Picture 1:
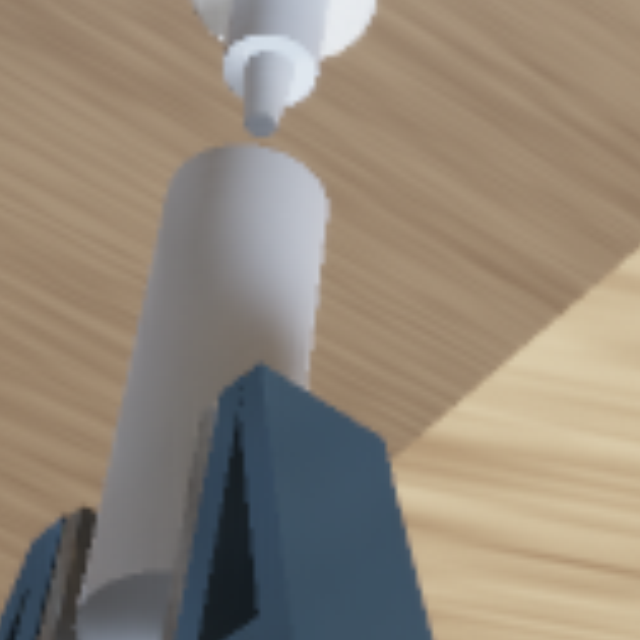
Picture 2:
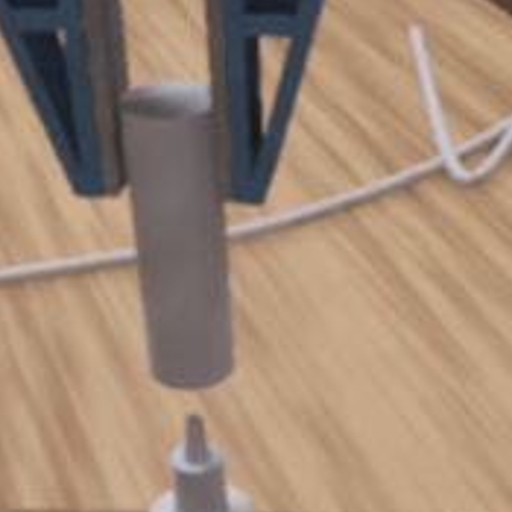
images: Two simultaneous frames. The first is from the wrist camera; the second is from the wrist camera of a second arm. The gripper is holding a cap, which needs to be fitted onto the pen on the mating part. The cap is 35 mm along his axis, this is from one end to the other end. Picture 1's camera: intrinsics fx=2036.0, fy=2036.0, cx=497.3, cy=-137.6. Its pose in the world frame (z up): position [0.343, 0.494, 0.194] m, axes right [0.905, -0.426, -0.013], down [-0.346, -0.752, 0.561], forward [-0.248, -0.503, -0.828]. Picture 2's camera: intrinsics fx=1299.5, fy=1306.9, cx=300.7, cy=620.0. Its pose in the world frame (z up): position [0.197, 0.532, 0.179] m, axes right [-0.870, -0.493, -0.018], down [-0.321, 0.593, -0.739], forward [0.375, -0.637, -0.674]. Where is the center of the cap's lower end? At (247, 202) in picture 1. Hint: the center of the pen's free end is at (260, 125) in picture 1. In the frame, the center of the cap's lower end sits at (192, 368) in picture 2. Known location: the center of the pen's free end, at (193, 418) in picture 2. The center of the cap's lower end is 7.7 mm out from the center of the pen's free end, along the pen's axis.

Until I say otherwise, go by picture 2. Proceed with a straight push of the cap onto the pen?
Yes. It's lined up and straight, so slide it straight on.
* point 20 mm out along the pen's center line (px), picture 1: (226, 331)
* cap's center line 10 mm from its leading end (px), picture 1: (229, 307)
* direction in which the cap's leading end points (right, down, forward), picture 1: [0.01, -0.56, 0.83]
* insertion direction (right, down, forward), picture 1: [0.01, -0.56, 0.83]
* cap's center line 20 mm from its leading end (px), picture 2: (179, 223)
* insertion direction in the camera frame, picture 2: [0.02, 0.74, 0.67]
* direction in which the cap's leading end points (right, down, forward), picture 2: [0.02, 0.74, 0.67]
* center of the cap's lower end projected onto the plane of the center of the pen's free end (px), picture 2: (196, 418)
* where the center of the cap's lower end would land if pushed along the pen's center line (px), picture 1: (259, 128)
